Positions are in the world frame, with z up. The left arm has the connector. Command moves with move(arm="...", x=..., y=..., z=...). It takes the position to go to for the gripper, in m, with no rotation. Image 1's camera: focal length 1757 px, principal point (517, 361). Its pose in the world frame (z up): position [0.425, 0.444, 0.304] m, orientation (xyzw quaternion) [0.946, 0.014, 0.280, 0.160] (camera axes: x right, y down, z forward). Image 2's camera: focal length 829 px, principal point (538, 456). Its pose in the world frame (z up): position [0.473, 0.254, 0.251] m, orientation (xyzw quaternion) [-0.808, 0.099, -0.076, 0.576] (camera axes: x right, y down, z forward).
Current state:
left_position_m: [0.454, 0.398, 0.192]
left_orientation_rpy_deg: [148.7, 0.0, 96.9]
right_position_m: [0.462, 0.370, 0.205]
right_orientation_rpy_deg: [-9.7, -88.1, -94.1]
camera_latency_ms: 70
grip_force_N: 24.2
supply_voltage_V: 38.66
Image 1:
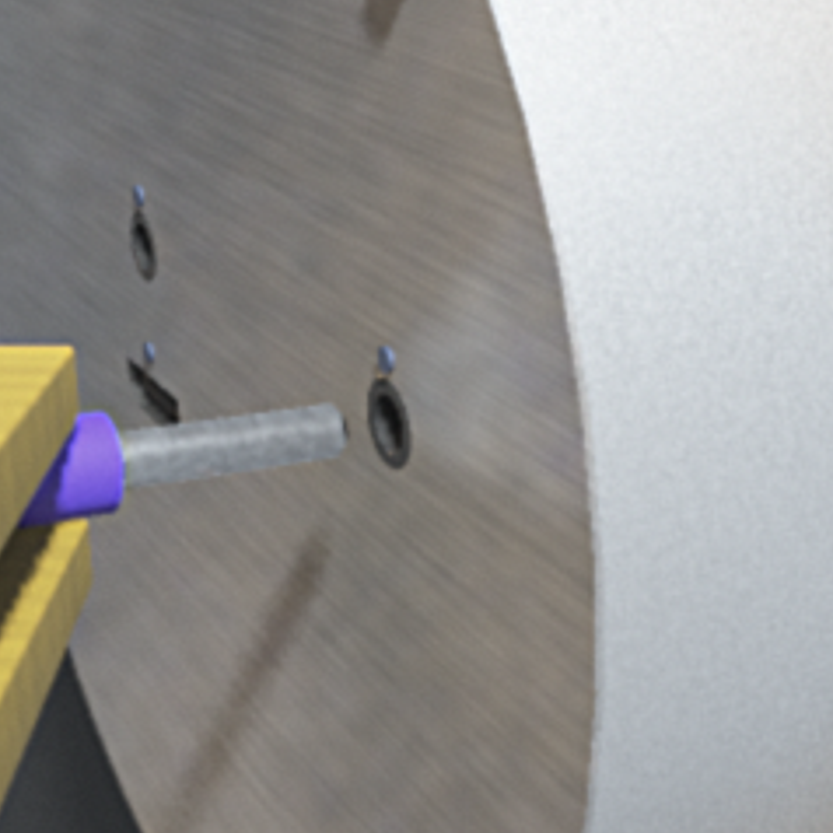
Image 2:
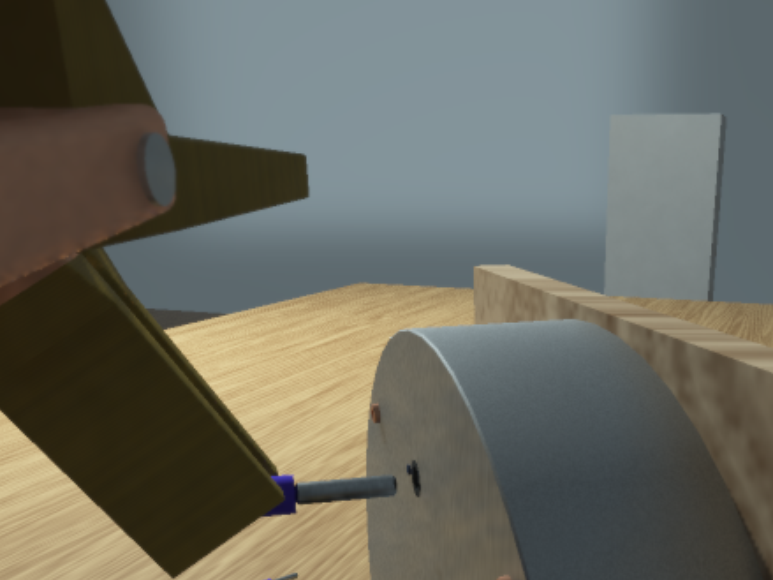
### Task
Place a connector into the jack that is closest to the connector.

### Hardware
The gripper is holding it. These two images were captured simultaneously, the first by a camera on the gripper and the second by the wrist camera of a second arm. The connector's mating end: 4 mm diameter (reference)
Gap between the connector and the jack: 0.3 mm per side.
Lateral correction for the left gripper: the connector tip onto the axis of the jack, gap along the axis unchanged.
move(arm="left", x=0.454, y=0.398, z=0.193)
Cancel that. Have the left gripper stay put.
move(arm="left", x=0.454, y=0.398, z=0.192)
